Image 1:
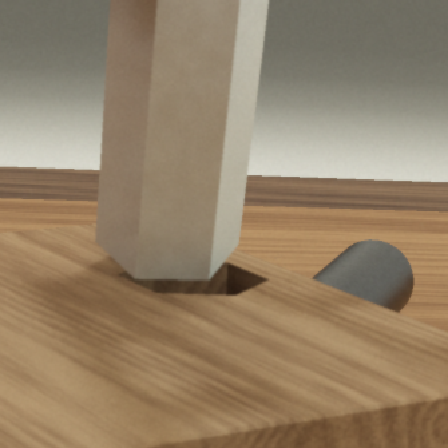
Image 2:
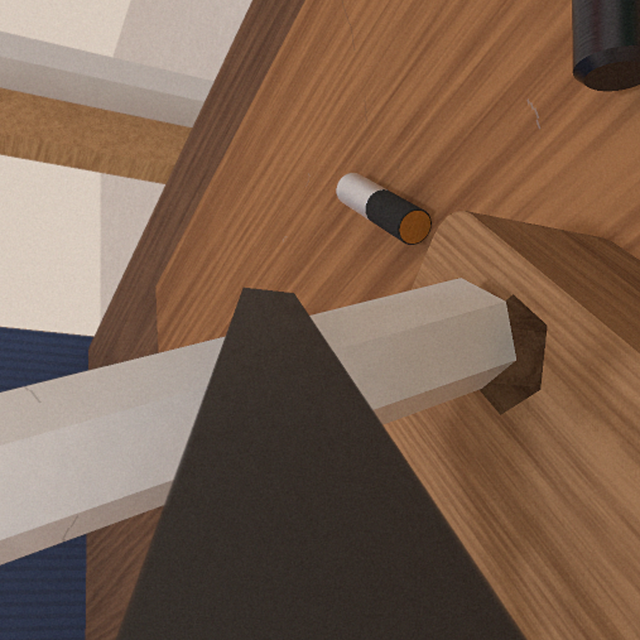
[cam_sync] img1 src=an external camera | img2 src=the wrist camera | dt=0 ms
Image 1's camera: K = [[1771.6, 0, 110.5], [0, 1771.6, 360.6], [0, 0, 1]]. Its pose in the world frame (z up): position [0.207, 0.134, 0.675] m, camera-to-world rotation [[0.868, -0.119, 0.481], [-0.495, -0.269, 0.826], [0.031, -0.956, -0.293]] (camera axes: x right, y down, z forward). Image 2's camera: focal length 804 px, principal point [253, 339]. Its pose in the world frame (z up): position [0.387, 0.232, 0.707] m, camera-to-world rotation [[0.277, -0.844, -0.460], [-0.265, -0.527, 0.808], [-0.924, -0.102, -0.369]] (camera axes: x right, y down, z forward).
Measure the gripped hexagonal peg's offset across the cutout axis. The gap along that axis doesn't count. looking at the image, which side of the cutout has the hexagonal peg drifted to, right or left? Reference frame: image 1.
left
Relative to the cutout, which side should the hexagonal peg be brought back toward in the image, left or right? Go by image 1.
Right
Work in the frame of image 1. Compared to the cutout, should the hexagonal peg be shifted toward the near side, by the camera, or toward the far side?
Toward the near side, 5 mm.
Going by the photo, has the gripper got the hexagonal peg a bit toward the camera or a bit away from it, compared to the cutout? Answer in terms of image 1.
A bit away from the camera, 5 mm.
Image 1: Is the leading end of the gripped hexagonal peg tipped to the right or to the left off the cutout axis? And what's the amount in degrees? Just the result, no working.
left, 3°
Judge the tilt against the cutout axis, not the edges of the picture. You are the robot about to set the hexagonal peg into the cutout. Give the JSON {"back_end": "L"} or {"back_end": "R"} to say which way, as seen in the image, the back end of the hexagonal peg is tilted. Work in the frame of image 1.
{"back_end": "R"}
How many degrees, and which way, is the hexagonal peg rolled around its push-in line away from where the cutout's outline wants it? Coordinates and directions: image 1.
4° counterclockwise.
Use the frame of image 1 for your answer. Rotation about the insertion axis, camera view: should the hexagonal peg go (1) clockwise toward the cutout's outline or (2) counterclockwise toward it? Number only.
1
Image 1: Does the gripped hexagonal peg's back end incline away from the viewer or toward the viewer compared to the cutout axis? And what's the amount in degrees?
toward, 21°
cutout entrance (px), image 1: [193, 277]
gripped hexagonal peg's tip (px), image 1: [167, 243]
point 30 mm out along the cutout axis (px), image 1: [203, 54]
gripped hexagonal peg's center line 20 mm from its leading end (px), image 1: [178, 117]
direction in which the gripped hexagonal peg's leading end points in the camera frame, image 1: [-0.06, 0.78, 0.62]
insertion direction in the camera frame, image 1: [-0.03, 0.96, 0.29]
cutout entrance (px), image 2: [507, 354]
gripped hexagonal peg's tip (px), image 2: [471, 333]
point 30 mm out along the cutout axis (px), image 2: [352, 336]
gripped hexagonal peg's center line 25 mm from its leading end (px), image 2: [365, 366]
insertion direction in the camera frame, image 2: [0.92, 0.10, 0.37]
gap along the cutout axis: 3 mm
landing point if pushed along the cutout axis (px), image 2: [486, 335]
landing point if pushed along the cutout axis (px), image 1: [166, 266]
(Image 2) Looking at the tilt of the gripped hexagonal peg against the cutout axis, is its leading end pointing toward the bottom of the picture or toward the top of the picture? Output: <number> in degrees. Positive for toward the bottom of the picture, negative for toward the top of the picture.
-17
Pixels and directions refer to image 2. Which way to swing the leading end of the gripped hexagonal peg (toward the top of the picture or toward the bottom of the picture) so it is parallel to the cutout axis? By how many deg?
down, 17°
